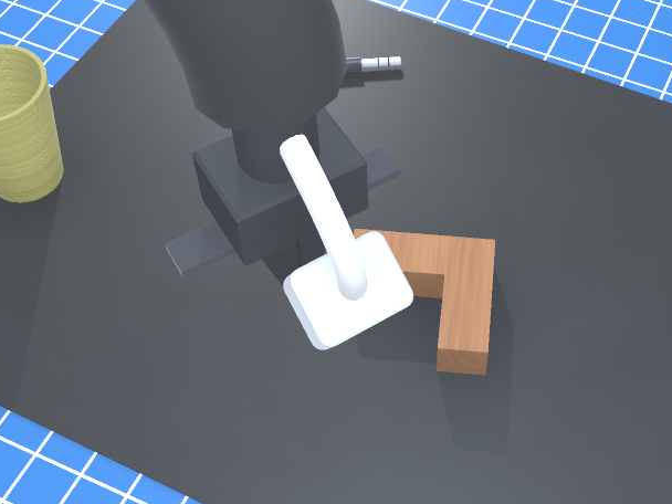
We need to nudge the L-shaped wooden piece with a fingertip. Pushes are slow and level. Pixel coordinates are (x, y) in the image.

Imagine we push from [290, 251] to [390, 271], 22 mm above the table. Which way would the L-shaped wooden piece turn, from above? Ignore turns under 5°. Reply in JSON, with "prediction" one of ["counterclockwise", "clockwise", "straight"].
{"prediction": "straight"}
